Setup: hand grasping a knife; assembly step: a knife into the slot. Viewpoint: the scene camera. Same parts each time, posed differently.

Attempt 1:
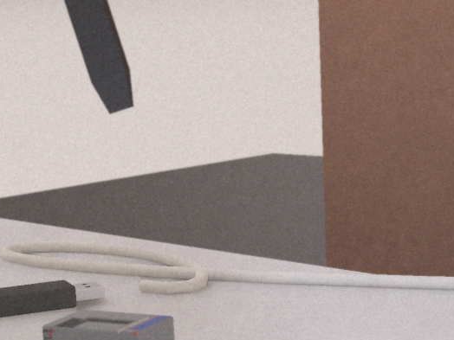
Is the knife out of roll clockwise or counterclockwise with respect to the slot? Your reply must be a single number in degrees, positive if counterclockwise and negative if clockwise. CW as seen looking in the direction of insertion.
-6
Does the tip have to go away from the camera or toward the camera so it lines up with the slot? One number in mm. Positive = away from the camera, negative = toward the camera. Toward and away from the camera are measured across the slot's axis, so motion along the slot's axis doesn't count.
-12.1
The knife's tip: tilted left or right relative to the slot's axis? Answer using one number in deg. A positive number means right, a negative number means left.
14
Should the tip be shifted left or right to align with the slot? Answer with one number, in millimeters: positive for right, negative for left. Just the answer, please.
-6.4
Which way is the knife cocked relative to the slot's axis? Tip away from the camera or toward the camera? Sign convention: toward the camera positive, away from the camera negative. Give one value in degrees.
4
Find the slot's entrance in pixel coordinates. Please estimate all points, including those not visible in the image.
[107, 320]
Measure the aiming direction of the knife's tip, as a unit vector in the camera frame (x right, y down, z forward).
[0.31, 0.94, 0.16]

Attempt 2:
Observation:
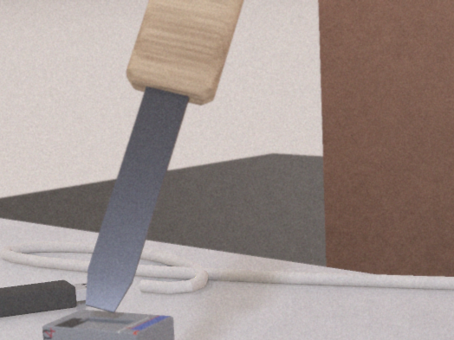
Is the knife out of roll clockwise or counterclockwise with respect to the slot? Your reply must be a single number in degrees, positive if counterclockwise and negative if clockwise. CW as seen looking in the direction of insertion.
23
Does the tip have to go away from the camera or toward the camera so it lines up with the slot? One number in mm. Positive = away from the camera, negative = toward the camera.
1.6
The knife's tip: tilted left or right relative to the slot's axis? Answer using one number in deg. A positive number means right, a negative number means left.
-21
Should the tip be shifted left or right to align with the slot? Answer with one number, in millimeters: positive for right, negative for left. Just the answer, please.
1.6
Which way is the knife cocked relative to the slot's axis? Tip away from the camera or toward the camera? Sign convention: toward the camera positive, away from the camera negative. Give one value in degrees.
28
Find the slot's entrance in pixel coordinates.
[107, 320]
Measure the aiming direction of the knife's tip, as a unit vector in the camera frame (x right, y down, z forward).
[-0.28, 0.93, -0.25]

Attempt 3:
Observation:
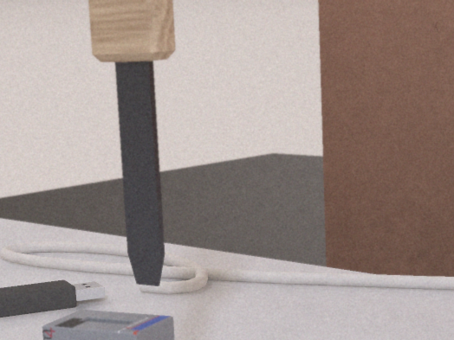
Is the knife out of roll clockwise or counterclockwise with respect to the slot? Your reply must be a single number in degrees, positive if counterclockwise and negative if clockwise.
-9
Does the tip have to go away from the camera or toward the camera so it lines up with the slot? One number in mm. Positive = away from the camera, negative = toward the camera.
-29.8
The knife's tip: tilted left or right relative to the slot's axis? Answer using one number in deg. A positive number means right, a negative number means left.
0
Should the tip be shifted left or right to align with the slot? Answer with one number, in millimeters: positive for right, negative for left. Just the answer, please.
-10.0
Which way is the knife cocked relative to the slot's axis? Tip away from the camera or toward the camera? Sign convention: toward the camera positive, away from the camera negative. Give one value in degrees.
0
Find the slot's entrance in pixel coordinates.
[107, 320]
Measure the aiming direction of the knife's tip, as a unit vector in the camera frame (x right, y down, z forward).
[0.06, 0.97, 0.23]

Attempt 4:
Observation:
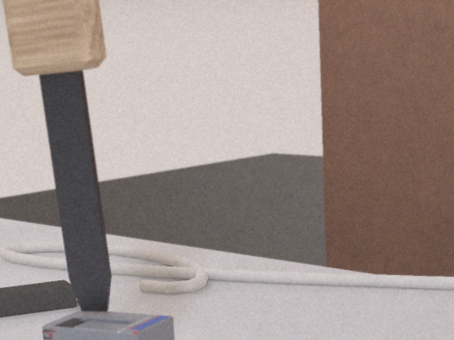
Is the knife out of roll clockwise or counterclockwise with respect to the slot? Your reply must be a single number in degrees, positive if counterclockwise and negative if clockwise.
2
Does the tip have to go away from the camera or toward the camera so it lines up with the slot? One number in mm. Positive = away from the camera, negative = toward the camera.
-6.4
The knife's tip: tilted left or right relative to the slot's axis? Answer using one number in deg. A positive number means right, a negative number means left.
4
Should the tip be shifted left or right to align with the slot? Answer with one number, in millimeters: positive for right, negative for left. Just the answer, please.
2.7
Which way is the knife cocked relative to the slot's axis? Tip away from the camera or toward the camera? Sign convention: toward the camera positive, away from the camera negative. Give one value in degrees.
-1
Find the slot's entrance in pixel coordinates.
[107, 320]
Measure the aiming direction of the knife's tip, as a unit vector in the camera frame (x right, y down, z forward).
[0.13, 0.96, 0.24]

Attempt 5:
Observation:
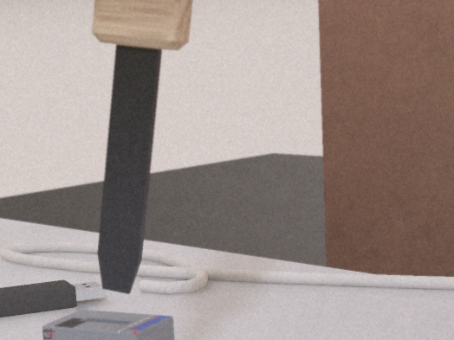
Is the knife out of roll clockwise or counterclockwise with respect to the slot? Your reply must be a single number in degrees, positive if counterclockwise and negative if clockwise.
3
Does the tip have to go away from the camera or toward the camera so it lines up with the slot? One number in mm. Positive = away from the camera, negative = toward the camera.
-3.4
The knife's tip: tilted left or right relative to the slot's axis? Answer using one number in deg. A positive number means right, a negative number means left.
-9
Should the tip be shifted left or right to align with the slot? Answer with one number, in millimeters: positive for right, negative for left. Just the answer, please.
-2.4
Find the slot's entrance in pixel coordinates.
[107, 320]
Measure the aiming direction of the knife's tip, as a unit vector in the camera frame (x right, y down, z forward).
[-0.09, 0.97, 0.22]

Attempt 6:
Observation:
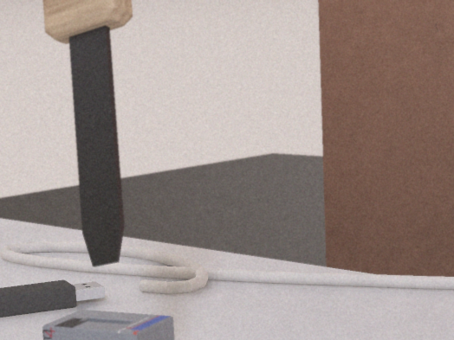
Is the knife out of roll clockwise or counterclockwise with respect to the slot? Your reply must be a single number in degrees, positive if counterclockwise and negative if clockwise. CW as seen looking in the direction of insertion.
-2
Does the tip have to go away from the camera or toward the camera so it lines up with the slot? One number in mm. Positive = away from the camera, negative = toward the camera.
-1.6
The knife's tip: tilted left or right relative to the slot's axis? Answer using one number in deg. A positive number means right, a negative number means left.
0
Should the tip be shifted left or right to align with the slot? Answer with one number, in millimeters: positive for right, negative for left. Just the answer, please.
-0.4
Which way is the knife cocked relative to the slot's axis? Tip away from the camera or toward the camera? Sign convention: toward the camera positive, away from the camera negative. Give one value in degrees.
22
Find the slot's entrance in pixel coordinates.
[107, 320]
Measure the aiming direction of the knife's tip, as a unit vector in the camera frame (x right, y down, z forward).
[0.07, 0.99, -0.15]

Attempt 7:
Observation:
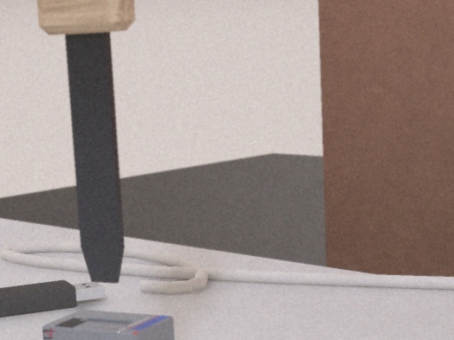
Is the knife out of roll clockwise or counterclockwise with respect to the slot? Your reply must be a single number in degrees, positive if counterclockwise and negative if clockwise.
0
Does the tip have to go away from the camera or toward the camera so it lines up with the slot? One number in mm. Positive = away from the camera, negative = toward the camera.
0.0
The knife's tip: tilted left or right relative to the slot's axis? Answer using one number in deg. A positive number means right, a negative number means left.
0
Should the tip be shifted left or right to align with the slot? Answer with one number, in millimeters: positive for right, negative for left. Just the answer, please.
0.0
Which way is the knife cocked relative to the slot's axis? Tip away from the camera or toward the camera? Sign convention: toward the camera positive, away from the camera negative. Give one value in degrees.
0
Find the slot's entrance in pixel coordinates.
[107, 320]
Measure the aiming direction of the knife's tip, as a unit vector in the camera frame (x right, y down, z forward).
[0.06, 0.97, 0.23]

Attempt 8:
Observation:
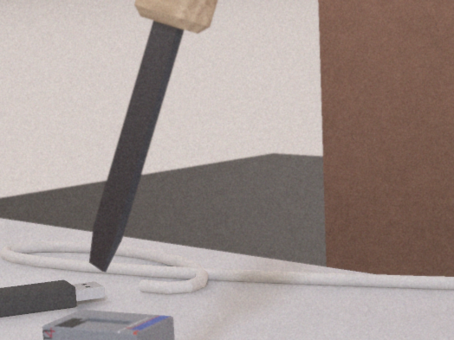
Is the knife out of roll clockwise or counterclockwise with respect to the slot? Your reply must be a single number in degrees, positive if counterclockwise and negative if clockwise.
-30
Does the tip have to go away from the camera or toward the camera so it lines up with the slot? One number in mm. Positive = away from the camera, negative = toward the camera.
1.8
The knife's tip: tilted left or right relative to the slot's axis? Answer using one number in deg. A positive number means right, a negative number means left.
-20
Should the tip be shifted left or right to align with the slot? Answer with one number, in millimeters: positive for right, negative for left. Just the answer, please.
1.5
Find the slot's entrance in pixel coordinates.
[107, 320]
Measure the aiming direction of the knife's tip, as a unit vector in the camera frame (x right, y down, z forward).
[-0.28, 0.93, 0.22]
